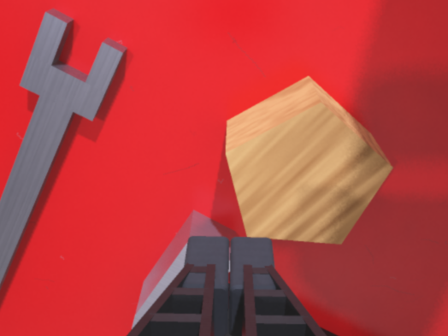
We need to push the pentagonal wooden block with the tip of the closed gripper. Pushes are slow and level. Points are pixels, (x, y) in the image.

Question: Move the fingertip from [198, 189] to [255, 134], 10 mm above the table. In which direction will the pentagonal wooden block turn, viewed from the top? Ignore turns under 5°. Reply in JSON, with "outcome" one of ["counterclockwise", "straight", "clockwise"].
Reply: {"outcome": "clockwise"}
